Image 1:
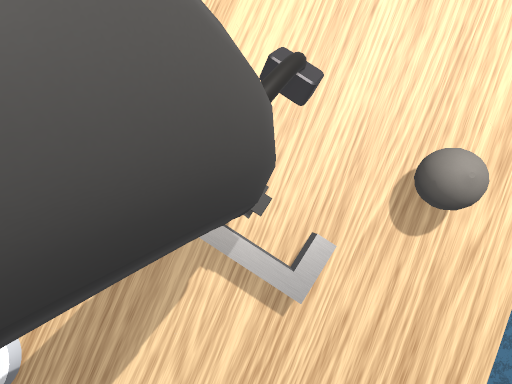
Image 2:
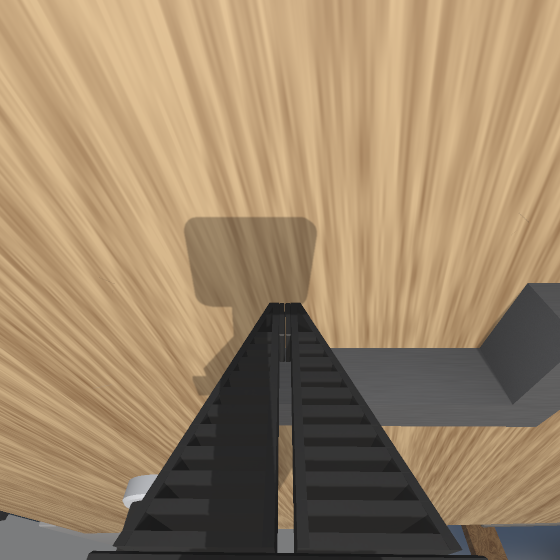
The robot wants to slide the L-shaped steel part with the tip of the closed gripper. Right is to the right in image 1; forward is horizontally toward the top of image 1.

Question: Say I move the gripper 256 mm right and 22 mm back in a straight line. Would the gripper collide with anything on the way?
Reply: Yes
